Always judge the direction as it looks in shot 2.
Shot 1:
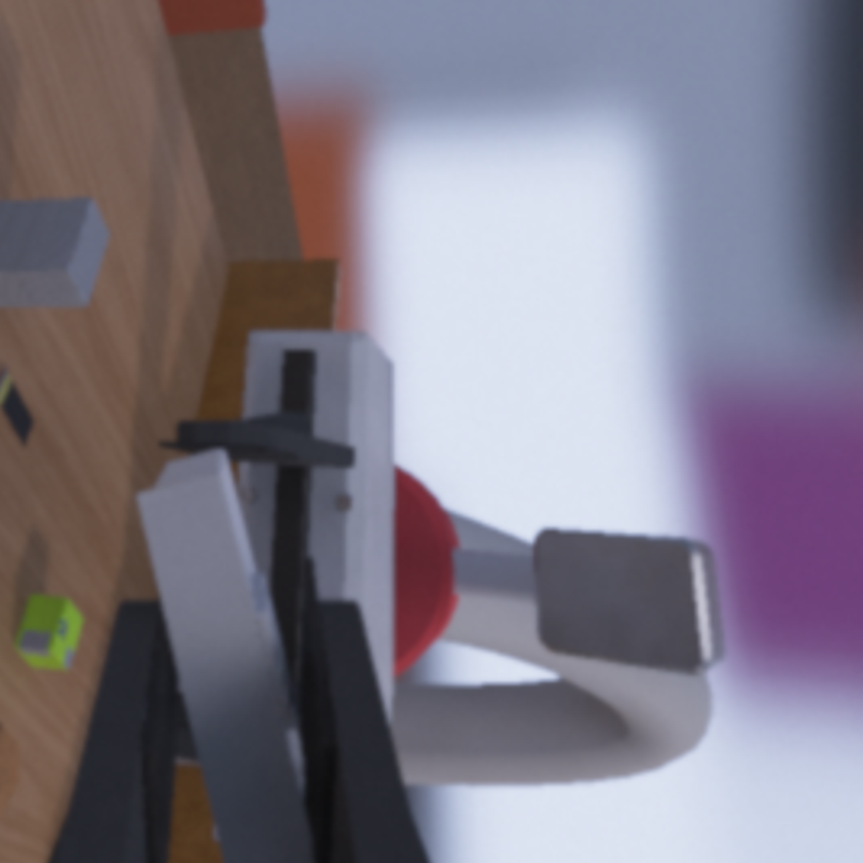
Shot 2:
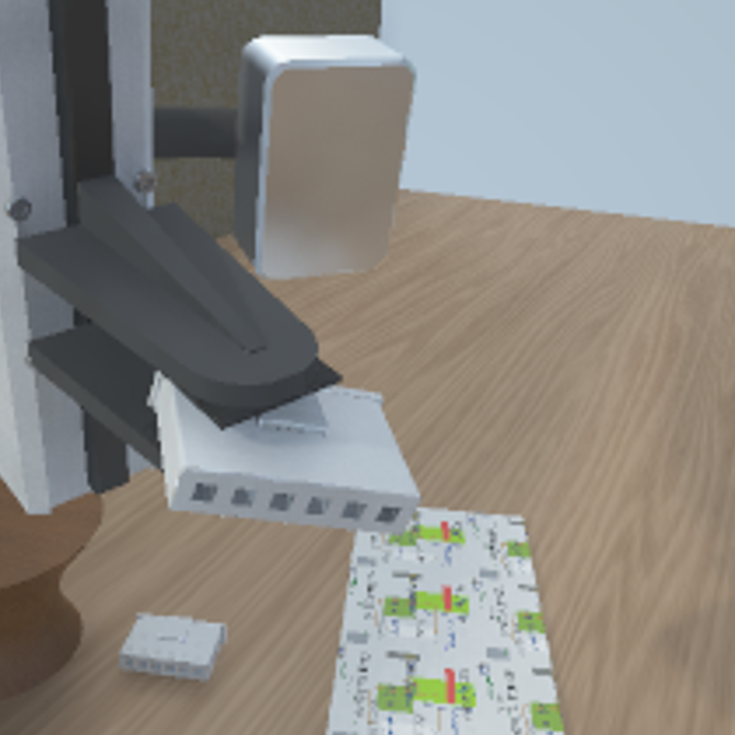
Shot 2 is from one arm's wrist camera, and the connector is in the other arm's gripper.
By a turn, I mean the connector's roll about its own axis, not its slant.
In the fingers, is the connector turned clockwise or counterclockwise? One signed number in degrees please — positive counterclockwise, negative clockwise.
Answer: -15
